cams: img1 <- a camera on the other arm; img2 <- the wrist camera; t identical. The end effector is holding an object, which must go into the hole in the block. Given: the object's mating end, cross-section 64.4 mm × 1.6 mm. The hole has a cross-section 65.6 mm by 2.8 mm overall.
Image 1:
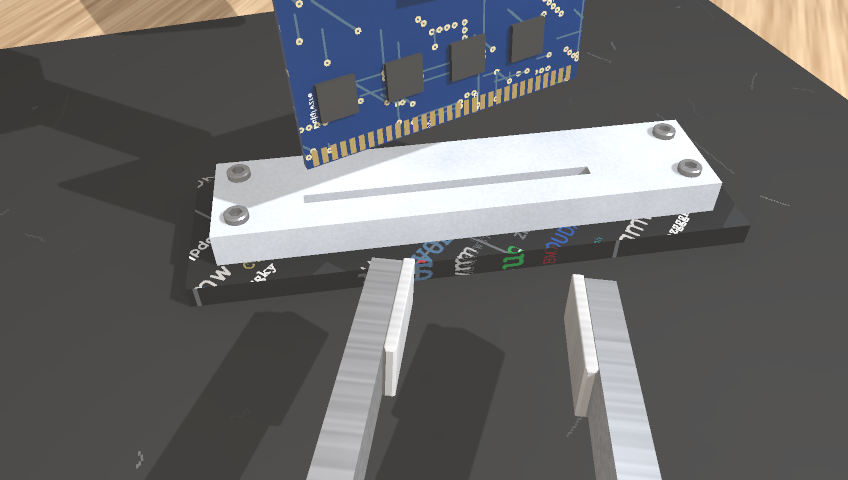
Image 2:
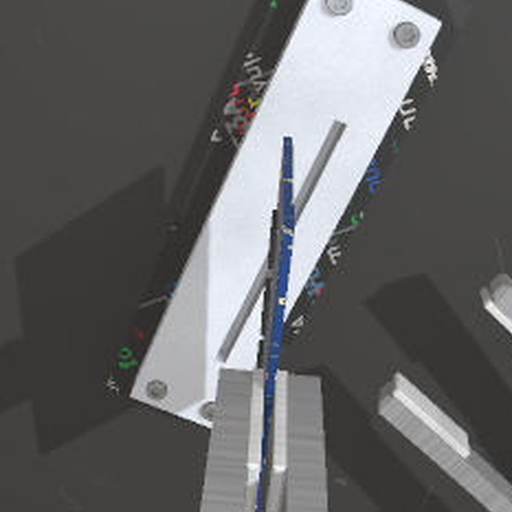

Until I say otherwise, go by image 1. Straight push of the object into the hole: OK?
Not yet. Twist the object 19.1° clockwise, as seen from its back end. Then push it straight in.
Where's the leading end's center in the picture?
[448, 119]
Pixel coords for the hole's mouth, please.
[449, 184]
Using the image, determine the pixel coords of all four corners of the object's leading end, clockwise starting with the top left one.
[310, 164], [567, 76], [571, 79], [313, 168]
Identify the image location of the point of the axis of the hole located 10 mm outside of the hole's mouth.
[450, 148]
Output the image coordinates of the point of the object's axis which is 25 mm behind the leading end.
[446, 7]
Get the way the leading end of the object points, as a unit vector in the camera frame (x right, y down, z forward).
[0.04, 0.72, 0.69]
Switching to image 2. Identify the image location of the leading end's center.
[272, 286]
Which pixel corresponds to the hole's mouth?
[276, 250]
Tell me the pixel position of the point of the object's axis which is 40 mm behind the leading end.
[266, 412]
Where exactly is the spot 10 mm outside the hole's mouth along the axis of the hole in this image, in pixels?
[275, 270]
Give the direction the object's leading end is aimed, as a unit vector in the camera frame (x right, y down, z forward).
[0.11, -0.56, 0.82]
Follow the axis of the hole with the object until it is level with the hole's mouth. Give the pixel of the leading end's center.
[273, 251]
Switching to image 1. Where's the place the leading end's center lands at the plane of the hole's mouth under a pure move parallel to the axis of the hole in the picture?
[447, 183]
